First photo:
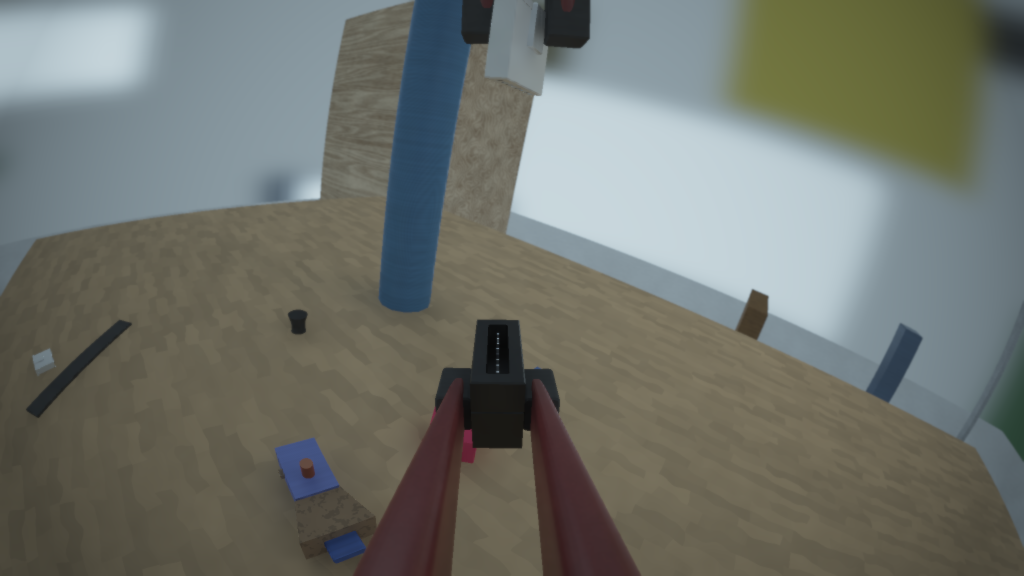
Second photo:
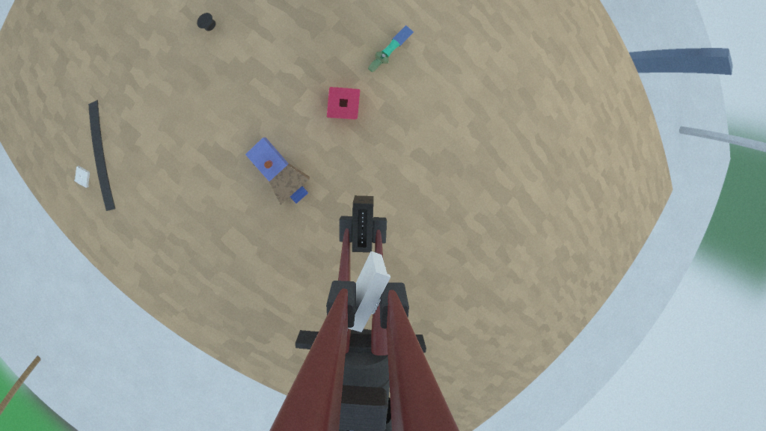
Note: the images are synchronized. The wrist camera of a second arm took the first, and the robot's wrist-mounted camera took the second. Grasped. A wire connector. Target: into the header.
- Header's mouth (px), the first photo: (497, 346)
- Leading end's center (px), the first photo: (516, 87)
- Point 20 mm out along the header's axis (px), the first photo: (498, 282)
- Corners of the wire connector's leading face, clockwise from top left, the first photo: (483, 77), (507, 78), (542, 96), (523, 94)
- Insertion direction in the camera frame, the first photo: [-0.03, 0.93, 0.36]
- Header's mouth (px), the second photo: (362, 228)
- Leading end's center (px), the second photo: (364, 277)
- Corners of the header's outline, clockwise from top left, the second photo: (358, 209), (367, 209), (366, 247), (357, 247)
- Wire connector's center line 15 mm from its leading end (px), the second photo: (367, 295)
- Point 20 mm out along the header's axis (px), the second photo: (361, 239)
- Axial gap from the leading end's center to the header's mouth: 70.3 mm
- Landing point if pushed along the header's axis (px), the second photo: (367, 227)
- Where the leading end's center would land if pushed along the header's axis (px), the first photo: (509, 344)
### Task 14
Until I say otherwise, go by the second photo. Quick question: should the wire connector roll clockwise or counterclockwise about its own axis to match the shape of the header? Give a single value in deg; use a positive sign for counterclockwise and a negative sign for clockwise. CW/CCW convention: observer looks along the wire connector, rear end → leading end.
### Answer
+22
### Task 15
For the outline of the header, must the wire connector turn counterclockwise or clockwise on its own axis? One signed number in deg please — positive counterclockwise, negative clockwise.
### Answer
+22
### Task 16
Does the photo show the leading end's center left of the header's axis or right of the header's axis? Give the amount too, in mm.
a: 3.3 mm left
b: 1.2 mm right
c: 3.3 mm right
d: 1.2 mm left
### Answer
c
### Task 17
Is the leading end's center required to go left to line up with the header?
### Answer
Yes
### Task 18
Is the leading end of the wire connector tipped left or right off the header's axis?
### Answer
Left
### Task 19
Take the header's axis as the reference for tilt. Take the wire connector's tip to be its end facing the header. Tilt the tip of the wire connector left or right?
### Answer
Right
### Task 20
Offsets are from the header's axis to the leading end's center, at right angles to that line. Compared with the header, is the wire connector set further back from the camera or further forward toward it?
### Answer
Further forward
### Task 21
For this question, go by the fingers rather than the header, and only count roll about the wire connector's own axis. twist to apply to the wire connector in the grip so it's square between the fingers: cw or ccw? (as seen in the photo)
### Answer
ccw
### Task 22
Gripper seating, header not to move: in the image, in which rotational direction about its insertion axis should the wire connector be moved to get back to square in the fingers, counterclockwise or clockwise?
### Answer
Counterclockwise
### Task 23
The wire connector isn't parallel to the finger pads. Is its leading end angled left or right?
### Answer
Left
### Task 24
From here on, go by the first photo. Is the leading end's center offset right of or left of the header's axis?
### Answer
Right
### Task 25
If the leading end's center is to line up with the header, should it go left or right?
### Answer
Left
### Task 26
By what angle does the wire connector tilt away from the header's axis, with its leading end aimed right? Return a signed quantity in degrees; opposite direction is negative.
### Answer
-5
